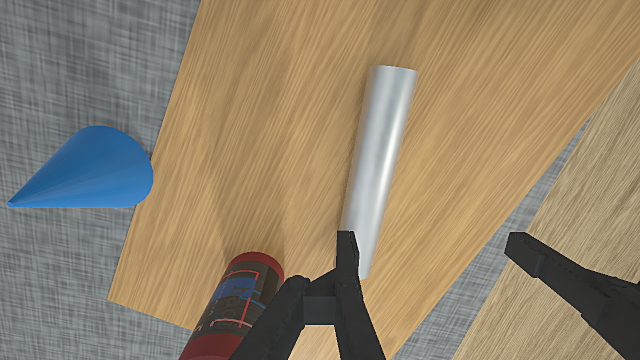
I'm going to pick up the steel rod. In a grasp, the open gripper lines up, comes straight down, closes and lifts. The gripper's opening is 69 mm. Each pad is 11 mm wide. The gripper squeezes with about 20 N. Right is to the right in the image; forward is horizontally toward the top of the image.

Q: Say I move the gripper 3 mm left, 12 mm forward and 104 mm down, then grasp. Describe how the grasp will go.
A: It slips out of the fingers as they lift.
